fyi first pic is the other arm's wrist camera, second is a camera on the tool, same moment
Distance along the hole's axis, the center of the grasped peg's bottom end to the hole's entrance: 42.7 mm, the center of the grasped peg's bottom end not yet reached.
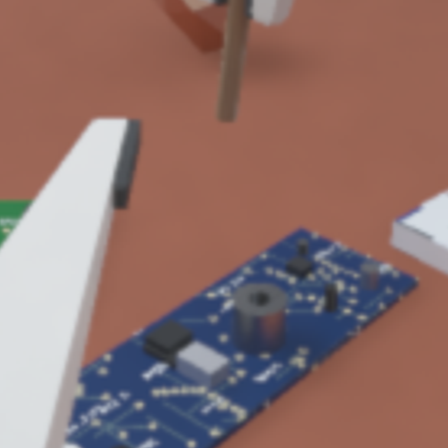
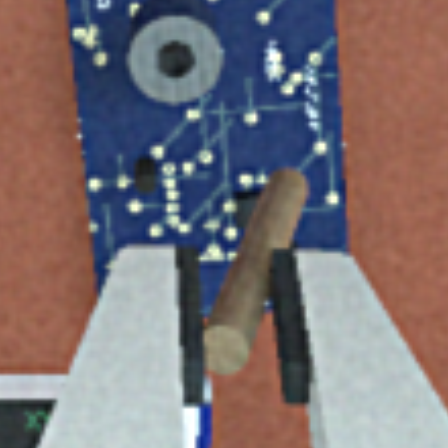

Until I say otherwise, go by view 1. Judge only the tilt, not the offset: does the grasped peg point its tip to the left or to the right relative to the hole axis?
left

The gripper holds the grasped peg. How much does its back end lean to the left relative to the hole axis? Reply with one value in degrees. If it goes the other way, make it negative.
-5
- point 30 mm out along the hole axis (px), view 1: (262, 185)
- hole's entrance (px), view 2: (175, 59)
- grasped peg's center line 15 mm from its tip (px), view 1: (233, 62)

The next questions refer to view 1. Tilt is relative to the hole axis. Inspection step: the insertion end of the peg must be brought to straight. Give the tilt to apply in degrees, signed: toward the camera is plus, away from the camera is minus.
12°

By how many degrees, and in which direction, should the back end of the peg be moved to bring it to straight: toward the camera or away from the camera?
12°, away from the camera
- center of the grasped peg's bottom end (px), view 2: (286, 188)
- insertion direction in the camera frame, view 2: [0.01, -0.36, 0.93]
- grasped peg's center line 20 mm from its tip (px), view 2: (262, 248)
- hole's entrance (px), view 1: (259, 298)
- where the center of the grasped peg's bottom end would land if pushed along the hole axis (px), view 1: (224, 277)
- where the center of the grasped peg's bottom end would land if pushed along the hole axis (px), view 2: (261, 61)
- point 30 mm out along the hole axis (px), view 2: (182, 144)
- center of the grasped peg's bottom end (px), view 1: (226, 116)

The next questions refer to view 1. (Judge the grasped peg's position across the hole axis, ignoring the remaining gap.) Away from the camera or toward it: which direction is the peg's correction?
Toward the camera.

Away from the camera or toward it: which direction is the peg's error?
Away from the camera.

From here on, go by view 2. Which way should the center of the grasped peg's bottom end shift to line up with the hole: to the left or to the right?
left

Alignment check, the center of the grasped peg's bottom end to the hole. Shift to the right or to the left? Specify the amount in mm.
11.8 mm left
